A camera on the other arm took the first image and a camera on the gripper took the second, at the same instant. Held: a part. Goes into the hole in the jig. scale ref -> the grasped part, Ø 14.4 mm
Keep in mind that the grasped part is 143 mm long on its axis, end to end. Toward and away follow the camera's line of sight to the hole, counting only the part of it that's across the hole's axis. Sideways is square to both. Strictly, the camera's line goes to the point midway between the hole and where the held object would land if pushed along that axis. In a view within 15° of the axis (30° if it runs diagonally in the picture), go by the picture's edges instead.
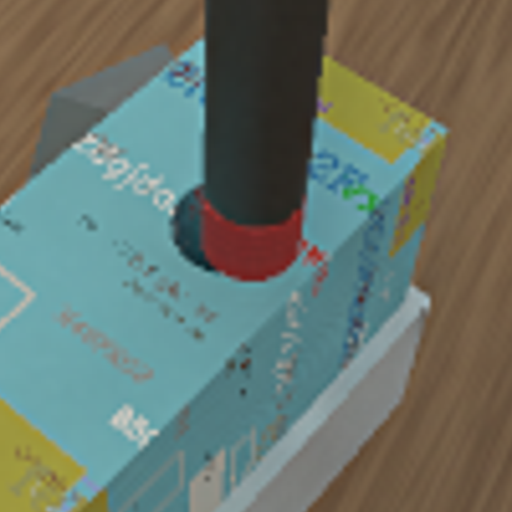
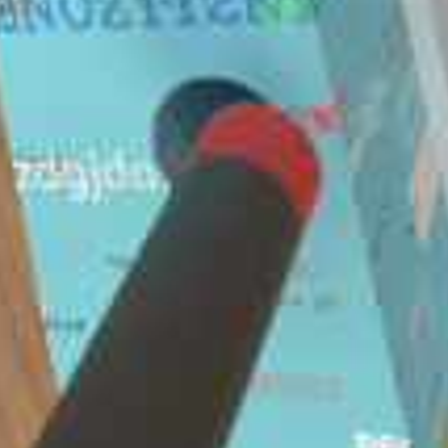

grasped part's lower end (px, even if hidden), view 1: [250, 244]
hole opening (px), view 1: [230, 225]
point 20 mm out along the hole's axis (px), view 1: [234, 138]
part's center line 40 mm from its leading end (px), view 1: [264, 56]
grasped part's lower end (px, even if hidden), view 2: [262, 159]
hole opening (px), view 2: [223, 151]
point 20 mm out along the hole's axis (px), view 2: [181, 235]
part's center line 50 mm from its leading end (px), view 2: [147, 414]
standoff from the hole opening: 0 mm
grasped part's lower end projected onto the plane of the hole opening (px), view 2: [262, 158]
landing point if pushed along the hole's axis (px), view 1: [250, 245]
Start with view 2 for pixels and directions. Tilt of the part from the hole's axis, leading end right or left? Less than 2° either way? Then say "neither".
neither
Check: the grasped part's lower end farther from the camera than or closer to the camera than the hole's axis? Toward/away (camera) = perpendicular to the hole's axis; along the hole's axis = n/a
closer
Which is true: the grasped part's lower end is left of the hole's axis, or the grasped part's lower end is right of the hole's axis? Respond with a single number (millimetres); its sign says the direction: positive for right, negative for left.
4
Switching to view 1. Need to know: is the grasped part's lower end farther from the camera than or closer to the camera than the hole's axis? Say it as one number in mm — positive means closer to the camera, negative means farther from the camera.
3
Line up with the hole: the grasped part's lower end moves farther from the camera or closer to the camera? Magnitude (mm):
farther, 3 mm
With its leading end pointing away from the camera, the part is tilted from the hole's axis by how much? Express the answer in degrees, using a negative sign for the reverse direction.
0
